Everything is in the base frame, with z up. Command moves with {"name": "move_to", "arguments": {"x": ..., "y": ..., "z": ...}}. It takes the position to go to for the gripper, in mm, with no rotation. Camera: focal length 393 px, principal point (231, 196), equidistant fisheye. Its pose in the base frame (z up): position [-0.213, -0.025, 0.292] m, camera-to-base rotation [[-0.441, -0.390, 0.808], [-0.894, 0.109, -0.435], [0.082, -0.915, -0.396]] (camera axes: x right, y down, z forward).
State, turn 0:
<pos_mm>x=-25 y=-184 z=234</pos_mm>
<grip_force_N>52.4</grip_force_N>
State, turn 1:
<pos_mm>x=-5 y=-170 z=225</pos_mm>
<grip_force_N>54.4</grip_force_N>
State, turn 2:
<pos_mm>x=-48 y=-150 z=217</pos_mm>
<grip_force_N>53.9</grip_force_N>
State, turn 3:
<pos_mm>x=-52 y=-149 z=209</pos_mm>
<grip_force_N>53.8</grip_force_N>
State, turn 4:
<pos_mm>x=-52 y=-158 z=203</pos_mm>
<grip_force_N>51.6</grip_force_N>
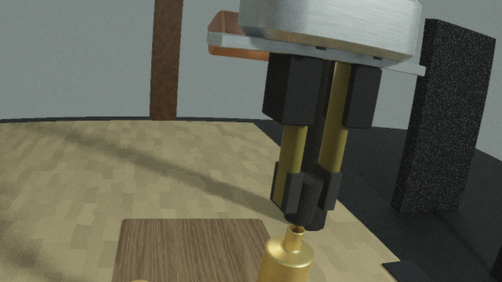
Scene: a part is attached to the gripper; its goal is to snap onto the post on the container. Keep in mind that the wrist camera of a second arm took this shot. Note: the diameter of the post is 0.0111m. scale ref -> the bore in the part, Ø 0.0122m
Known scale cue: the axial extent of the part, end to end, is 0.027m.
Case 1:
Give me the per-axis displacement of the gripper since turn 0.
x=-27 y=26 z=-31
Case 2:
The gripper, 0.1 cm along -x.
{"name": "move_to", "arguments": {"x": -53, "y": -158, "z": 203}}
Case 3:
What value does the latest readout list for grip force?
51.6 N
